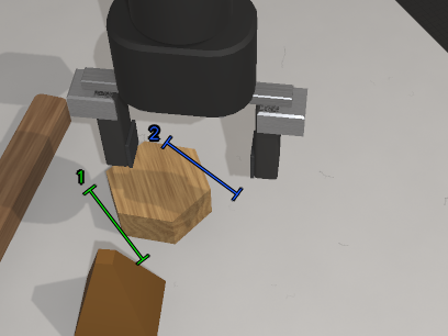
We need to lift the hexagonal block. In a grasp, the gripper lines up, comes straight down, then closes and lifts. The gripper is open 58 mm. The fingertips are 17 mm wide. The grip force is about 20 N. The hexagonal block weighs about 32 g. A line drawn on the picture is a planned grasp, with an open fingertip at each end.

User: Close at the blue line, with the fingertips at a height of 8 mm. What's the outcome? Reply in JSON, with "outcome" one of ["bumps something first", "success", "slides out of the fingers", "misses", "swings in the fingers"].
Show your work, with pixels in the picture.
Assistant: Open fingertips: [166, 142] and [237, 194]
Way in: clear.
The fingers overlap it by 14 mm from their tips.
They meet a corner or a slope.
That's too steep for friction to hold.
Answer: {"outcome": "slides out of the fingers"}
